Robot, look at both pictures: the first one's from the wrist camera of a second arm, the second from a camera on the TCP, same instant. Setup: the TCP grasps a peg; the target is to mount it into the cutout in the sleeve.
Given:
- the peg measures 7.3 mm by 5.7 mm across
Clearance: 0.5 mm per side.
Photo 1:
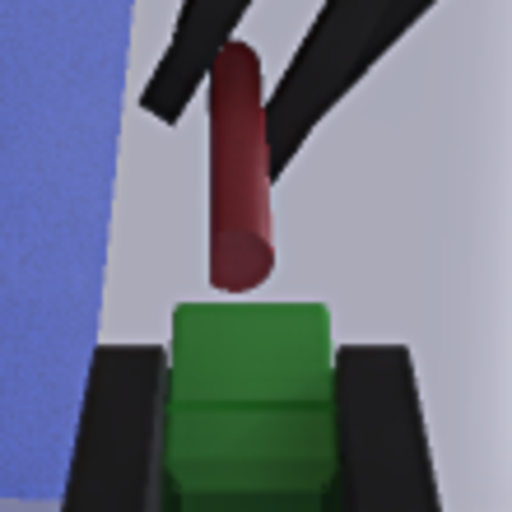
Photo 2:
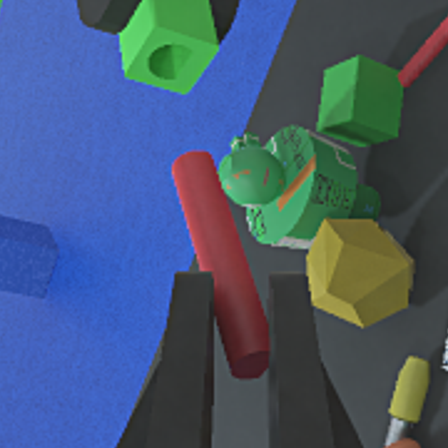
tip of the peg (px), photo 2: (193, 166)
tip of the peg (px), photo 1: (235, 261)
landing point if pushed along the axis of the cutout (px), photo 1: (233, 380)
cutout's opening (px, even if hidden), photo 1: (251, 368)
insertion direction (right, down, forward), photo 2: [-0.18, -0.86, 0.47]
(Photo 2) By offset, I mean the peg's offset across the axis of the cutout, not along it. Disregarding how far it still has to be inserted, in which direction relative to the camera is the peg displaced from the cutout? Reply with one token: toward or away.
away
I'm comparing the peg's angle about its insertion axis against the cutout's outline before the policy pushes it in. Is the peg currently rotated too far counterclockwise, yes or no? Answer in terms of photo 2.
Yes.
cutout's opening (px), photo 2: (171, 62)
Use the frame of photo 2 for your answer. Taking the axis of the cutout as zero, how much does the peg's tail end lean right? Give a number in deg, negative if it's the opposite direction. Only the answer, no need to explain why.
5.4
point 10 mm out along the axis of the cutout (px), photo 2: (179, 106)
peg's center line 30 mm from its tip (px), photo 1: (230, 104)
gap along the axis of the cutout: 21.4 mm
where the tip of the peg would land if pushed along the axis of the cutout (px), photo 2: (176, 68)
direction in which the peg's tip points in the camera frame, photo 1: [0.03, 0.62, -0.78]
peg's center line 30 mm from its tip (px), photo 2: (240, 316)
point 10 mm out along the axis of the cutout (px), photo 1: (251, 309)
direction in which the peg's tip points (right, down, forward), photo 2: [-0.27, -0.80, 0.54]
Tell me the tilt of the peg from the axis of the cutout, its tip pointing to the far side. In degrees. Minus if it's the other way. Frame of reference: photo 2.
5.2
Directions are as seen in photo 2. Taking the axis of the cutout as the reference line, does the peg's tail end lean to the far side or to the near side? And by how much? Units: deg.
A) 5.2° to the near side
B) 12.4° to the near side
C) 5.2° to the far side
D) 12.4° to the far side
A
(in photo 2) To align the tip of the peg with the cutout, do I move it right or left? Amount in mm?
left, 0.6 mm
